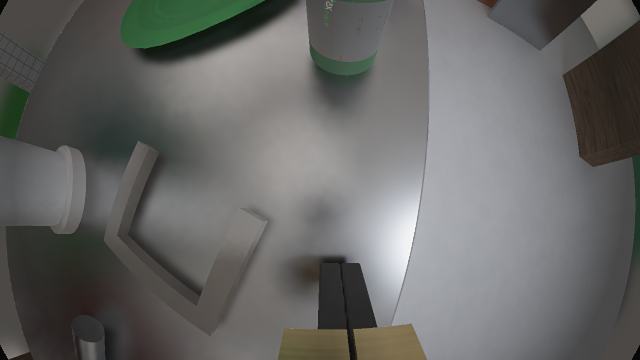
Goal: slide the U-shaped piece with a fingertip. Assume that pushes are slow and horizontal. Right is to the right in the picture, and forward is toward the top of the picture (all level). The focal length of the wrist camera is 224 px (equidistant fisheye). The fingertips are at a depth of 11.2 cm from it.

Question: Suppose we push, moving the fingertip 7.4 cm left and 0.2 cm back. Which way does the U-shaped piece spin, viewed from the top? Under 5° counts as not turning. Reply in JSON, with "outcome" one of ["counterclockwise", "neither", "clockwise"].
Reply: {"outcome": "neither"}

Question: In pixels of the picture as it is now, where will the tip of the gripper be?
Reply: (210, 267)
